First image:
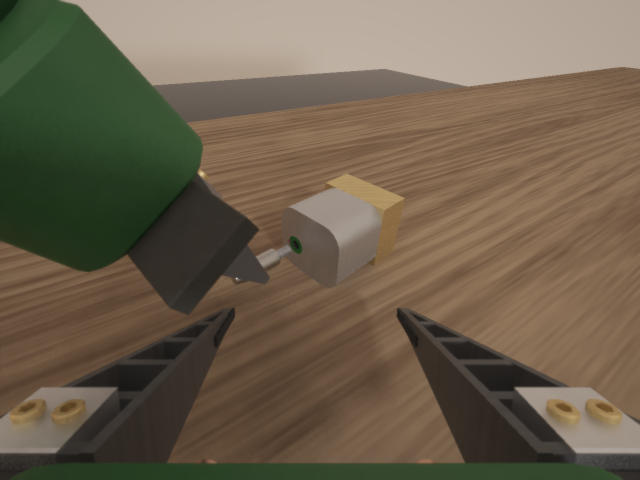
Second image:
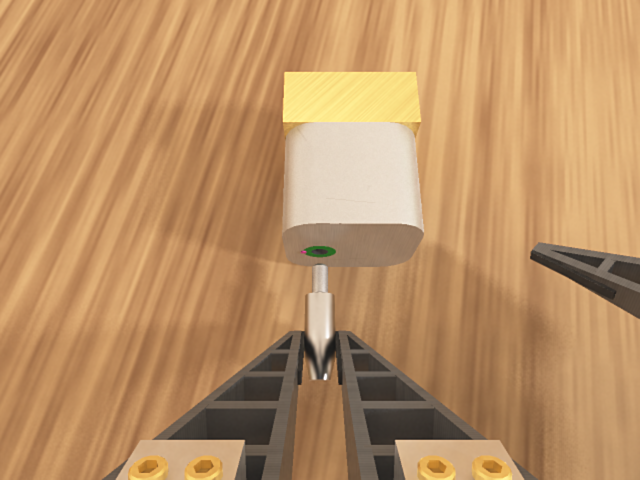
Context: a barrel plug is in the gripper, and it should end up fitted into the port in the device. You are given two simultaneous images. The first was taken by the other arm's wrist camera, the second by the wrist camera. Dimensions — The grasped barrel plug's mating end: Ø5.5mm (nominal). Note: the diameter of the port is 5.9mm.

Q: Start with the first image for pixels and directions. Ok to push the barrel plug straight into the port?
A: Yes. It's lined up and straight, so guide it straight in.
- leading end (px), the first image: (289, 248)
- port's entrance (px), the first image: (295, 245)
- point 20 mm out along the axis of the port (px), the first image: (269, 259)
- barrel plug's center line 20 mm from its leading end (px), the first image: (262, 263)
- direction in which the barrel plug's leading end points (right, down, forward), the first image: [0.71, -0.40, 0.58]
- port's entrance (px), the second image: (319, 251)
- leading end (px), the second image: (319, 265)
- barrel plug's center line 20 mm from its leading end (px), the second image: (319, 322)
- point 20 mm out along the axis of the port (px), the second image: (319, 307)
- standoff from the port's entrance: 5 mm
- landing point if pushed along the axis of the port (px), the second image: (320, 251)
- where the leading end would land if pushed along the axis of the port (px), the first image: (295, 245)
